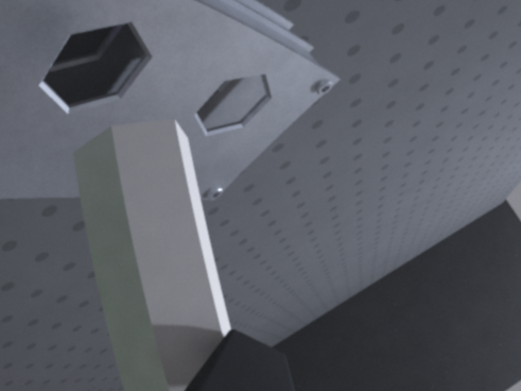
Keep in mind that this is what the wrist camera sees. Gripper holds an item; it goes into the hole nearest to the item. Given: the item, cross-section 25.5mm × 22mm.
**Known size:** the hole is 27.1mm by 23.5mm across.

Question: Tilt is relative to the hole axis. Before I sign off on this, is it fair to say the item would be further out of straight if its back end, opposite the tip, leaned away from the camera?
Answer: Yes

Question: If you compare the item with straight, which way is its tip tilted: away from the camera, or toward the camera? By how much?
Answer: Toward the camera, 14.3 degrees

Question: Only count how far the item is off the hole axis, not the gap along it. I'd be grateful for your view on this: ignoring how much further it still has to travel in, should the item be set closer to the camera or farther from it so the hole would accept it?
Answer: farther

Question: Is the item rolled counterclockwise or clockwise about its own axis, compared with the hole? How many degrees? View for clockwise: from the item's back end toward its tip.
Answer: 1.5° clockwise

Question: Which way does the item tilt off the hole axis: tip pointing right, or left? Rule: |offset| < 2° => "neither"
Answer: Right

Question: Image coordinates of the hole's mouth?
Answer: (97, 69)

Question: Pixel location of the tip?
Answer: (131, 144)

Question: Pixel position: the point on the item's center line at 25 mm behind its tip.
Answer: (154, 257)

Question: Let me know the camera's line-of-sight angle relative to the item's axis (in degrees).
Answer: 69.4

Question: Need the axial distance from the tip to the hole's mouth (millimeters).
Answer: 27

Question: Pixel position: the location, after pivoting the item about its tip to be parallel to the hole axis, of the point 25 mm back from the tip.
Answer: (182, 236)
